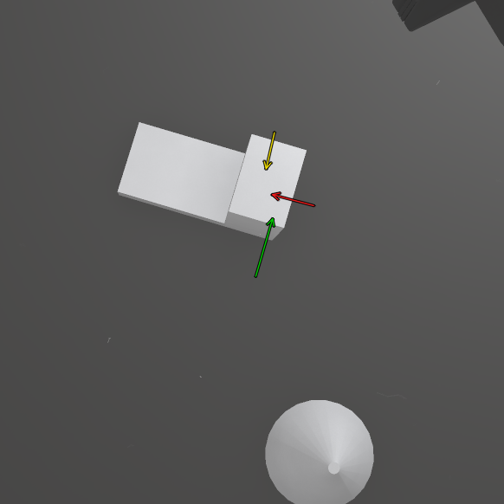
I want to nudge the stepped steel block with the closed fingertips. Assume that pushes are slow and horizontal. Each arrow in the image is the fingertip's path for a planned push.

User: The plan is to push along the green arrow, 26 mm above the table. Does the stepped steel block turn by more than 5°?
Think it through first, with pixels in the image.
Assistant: The push goes from (255, 276) to (272, 218).
In the image, it goes mostly up.
The center of mass is at (237, 185).
The push's line passes right of the center of mass.
Pushing up, right of the center of mass, turns it counterclockwise.
Answer: Yes.
